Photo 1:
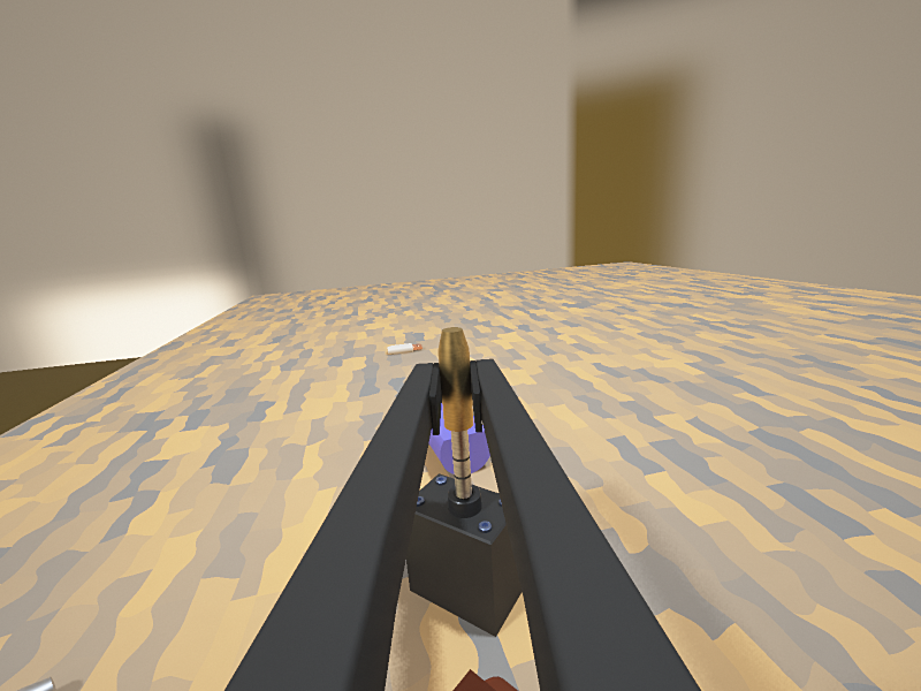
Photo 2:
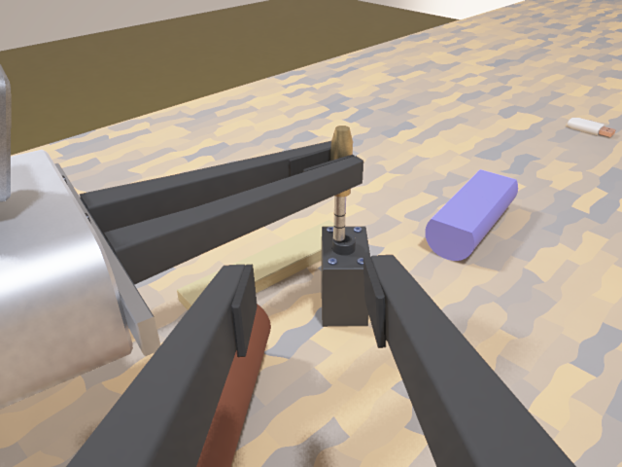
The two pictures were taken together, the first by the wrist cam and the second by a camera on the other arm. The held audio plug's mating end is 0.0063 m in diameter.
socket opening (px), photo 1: (464, 492)
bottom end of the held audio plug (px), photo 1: (464, 495)
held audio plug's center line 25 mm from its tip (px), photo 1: (459, 436)
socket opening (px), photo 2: (344, 238)
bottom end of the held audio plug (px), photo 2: (339, 239)
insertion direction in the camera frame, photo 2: [0.00, 0.82, 0.57]
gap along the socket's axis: 1.3 mm
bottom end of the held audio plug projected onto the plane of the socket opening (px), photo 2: (338, 240)
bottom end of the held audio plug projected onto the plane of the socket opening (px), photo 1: (464, 498)

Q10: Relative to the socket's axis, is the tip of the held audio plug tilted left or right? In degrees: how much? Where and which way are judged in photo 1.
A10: 0°

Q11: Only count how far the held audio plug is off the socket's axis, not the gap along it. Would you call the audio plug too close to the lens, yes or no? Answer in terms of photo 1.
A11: Yes

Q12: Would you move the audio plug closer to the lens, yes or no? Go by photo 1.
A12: No

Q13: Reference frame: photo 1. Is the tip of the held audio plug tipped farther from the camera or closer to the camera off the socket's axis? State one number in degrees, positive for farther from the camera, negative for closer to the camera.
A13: 0

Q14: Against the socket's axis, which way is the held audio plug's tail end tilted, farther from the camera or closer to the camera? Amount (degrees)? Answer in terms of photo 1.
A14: 0°

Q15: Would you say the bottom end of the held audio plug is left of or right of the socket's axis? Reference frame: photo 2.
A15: left

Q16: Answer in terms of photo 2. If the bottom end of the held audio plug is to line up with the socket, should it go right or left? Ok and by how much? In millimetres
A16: 2.8 mm right
